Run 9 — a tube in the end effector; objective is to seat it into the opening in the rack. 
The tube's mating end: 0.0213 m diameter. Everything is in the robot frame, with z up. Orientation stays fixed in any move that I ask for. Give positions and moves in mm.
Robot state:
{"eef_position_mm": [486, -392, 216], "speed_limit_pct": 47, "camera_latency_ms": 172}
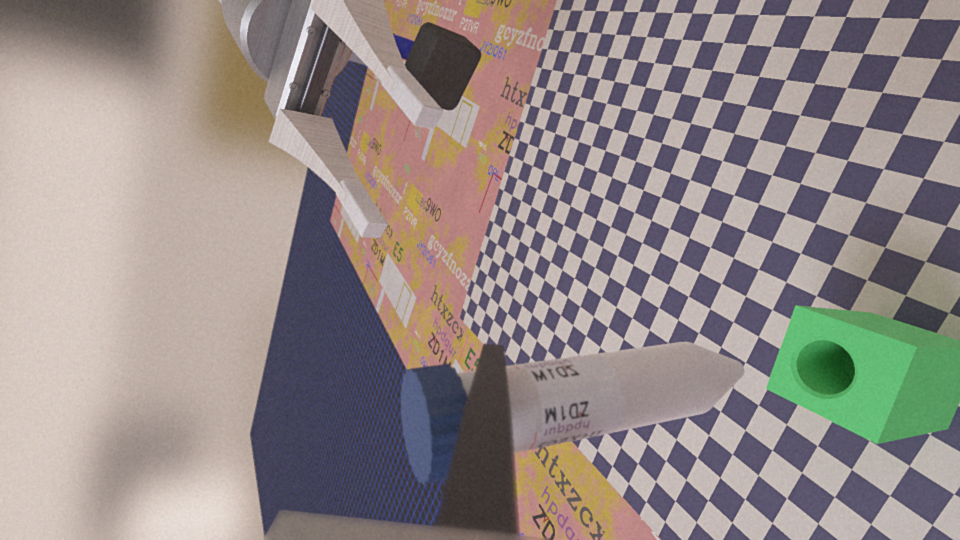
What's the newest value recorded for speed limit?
47%

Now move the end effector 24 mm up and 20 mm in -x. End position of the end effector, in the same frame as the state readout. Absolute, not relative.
[466, -392, 240]
